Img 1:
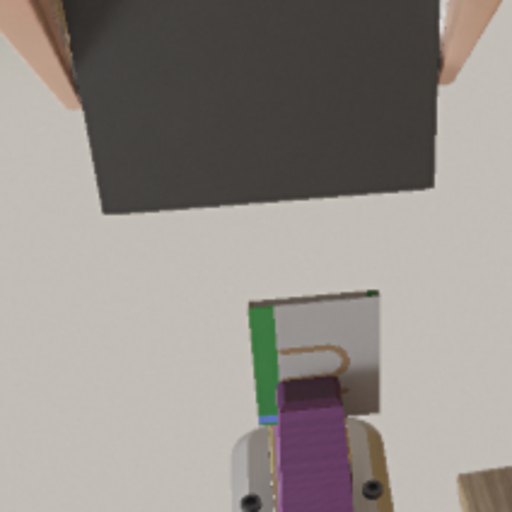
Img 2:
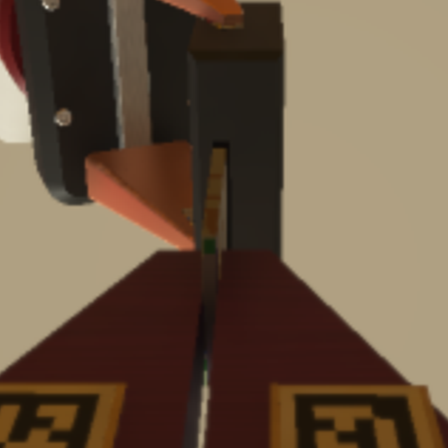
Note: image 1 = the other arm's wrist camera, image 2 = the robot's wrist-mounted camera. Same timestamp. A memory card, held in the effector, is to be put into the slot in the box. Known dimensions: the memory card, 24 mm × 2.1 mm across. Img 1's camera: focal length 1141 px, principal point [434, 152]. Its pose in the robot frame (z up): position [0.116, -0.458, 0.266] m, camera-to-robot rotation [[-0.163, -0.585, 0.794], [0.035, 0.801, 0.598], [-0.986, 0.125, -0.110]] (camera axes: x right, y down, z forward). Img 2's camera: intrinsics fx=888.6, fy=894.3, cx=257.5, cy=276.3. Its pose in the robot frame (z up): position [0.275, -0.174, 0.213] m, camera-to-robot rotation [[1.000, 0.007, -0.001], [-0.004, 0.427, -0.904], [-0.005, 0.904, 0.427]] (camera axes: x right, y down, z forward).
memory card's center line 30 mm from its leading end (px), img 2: [212, 307]
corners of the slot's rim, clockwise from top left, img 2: [212, 141], [229, 141], [231, 257], [215, 257]
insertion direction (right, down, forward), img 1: [0.02, -0.81, -0.59]
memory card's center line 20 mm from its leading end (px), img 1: [317, 374]
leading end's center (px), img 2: [220, 215]
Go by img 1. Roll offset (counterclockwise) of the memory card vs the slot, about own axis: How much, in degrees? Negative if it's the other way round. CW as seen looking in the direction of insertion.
0
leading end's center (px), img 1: [314, 298]
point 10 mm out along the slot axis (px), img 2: [220, 223]
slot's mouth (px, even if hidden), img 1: [250, 187]
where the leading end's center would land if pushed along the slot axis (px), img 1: [307, 179]
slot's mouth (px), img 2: [222, 201]
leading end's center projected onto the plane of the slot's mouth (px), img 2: [226, 157]
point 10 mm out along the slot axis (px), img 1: [255, 234]
